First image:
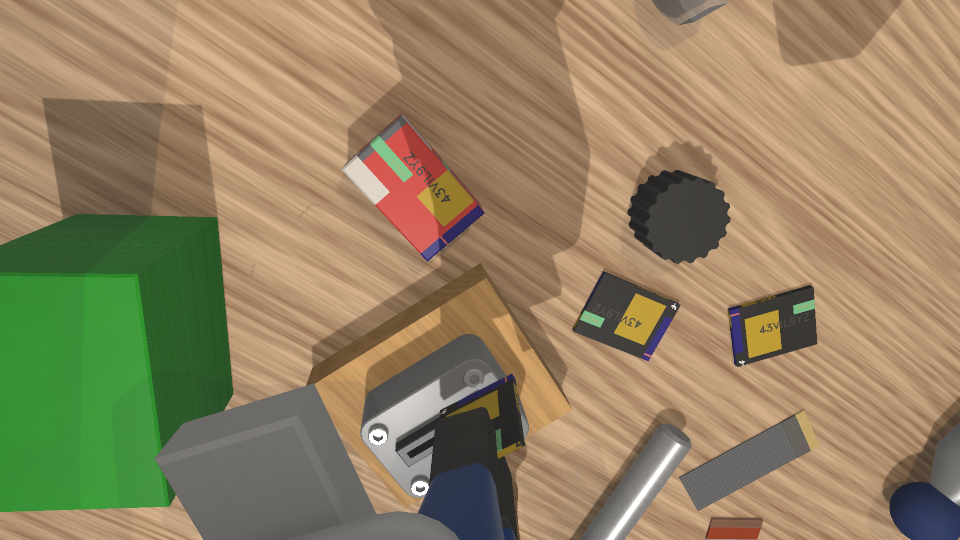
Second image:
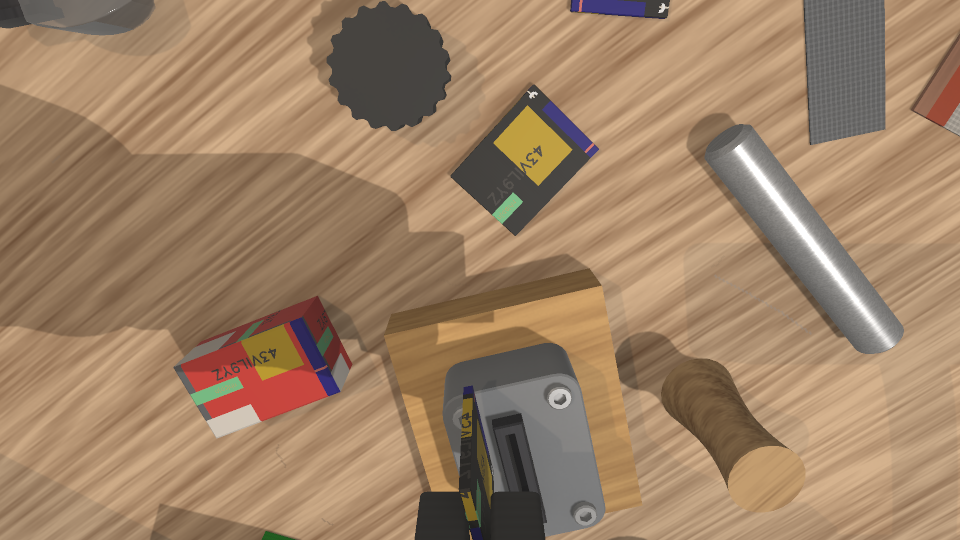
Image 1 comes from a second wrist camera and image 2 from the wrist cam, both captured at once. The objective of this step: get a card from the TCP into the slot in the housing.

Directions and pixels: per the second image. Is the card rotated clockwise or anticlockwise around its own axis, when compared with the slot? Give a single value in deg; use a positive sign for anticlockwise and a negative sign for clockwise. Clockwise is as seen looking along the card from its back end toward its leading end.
-2
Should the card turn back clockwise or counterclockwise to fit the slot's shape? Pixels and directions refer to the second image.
counterclockwise
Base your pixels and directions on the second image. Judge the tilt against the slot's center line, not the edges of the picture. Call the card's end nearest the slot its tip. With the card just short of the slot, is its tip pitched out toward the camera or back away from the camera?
Out toward the camera
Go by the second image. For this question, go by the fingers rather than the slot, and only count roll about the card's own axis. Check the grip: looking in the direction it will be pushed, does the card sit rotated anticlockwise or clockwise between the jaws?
It sits rotated anticlockwise between the jaws.
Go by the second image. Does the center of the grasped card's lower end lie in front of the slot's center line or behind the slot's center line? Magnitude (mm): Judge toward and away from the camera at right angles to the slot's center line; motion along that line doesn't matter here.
14.9 mm in front
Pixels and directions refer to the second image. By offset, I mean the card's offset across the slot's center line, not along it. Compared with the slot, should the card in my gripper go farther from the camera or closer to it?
It should go farther from the camera.
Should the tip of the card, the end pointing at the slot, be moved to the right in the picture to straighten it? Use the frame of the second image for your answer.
No
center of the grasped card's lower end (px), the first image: (477, 394)
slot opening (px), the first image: (442, 435)
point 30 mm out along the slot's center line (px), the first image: (448, 505)
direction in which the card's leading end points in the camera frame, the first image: [-0.01, -0.32, 0.95]
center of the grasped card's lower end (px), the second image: (478, 429)
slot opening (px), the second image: (520, 477)
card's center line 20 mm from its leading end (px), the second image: (478, 492)
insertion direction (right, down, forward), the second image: [-0.02, -0.28, 0.96]
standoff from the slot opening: 1.2 mm
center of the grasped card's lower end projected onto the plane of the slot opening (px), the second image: (478, 426)
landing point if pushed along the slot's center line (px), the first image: (476, 392)
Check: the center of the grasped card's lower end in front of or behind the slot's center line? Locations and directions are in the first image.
in front
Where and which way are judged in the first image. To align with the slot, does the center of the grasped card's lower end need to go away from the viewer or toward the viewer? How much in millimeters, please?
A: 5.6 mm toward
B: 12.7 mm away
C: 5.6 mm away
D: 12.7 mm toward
B
